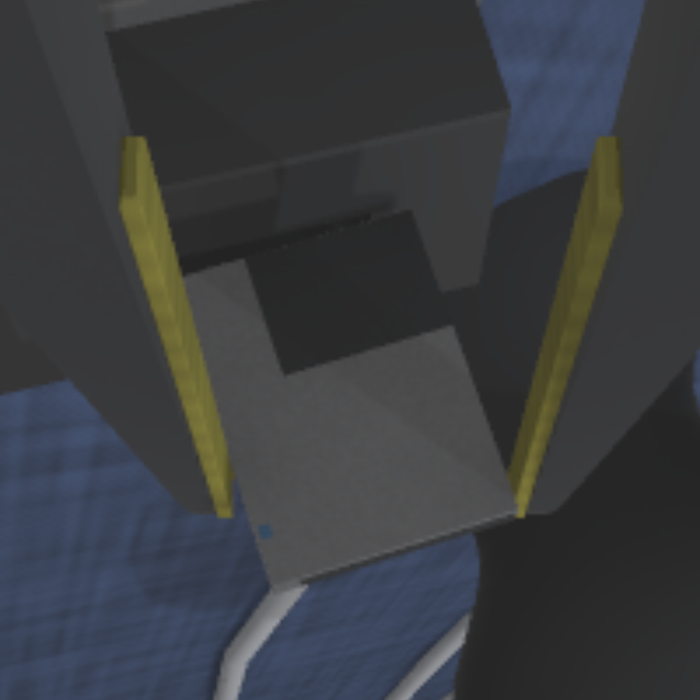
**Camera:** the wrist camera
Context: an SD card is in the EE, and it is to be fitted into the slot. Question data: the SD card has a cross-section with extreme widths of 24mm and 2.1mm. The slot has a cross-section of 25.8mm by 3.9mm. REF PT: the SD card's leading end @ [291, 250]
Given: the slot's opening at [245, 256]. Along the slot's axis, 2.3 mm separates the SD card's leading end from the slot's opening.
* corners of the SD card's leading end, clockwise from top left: [170, 278], [410, 207], [409, 223], [174, 292]
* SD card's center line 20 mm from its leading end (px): [356, 437]
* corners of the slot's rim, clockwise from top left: [113, 272], [371, 213], [370, 241], [121, 298]
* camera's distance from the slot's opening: 11.5 cm
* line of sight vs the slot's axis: 52°
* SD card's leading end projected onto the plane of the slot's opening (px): [285, 229]
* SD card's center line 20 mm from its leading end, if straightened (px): [345, 437]

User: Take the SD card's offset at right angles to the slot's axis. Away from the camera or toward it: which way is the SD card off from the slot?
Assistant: toward

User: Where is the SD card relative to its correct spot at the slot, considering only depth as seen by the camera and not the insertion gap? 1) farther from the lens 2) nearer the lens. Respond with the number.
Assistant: 2

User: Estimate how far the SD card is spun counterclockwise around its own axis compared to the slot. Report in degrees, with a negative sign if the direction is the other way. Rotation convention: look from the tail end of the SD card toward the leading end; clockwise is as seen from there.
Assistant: 1

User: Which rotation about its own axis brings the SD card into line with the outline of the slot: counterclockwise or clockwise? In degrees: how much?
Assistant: 1° clockwise

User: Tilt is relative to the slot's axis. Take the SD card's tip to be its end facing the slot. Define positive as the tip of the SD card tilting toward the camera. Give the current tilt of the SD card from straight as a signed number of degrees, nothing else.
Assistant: 2

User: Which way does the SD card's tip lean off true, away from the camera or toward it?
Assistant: Toward
